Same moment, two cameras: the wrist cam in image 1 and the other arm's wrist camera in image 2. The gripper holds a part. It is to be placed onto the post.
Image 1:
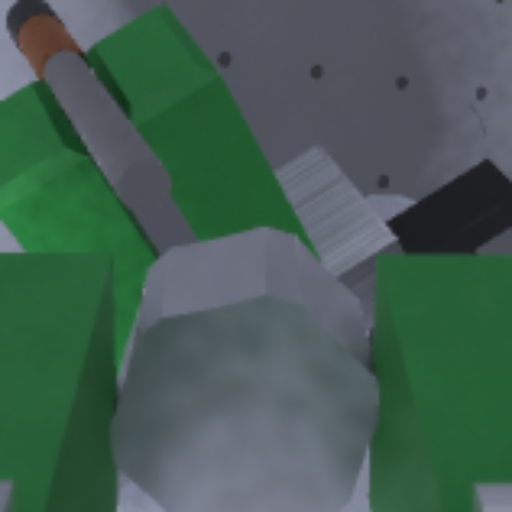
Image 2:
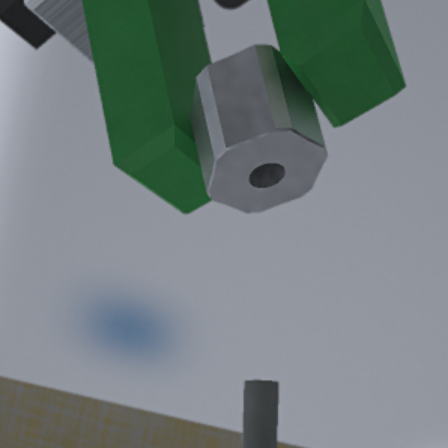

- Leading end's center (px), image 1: x=244, y=338
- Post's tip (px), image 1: x=144, y=186
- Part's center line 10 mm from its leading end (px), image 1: x=244, y=390
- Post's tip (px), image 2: x=261, y=381
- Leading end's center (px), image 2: x=267, y=175
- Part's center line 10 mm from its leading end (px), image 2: x=254, y=124
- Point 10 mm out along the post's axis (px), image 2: x=263, y=323
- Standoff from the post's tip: 3.4 cm
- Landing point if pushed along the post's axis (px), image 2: x=260, y=381
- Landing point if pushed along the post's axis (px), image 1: x=147, y=196

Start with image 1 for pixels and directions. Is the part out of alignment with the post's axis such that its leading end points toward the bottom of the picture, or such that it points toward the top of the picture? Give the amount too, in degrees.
4 deg down

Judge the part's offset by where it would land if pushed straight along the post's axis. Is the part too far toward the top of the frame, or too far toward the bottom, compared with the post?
Too far toward the bottom

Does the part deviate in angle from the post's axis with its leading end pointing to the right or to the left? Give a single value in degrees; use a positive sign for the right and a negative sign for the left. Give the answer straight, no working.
18

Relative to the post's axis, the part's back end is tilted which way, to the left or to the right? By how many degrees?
18 deg left

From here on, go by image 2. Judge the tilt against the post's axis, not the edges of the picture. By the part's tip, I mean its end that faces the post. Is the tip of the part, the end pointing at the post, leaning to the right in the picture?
Yes

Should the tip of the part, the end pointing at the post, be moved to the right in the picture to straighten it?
No
